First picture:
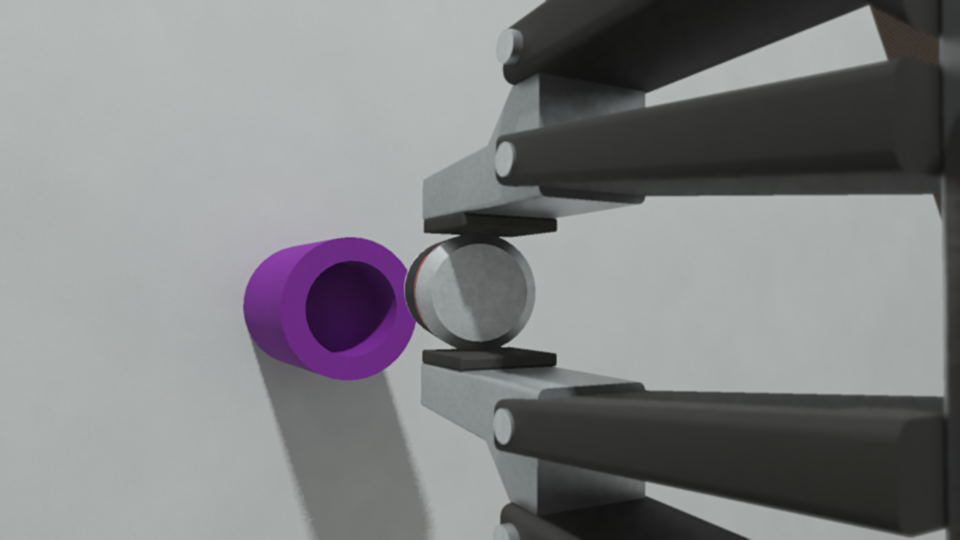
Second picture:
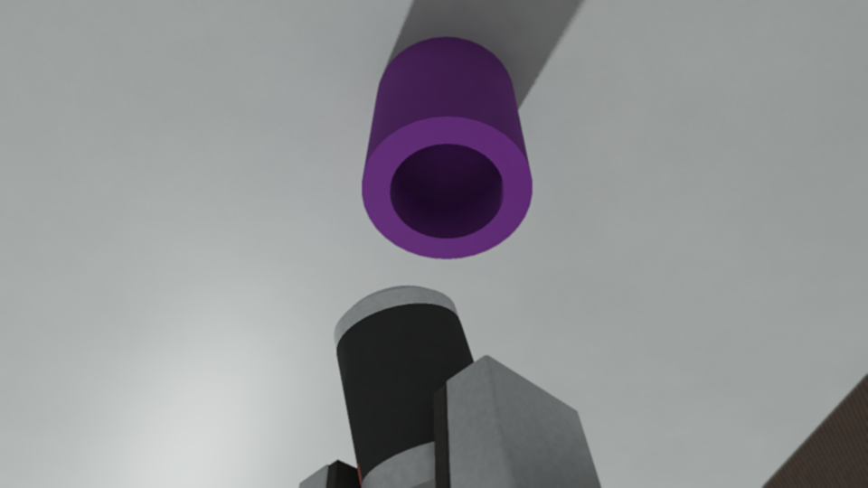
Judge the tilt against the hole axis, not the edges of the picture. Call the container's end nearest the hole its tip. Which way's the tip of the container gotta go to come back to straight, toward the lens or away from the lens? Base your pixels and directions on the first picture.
Toward
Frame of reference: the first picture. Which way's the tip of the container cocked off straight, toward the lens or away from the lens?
Away
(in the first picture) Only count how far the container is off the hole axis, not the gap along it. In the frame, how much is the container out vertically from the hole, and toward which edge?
5.2 mm, toward the top edge
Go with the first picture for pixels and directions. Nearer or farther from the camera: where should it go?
nearer
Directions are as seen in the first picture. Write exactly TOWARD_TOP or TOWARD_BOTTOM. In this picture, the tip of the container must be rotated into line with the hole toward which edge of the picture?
TOWARD_BOTTOM
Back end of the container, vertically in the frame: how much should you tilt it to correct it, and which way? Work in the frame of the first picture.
1.7°, up
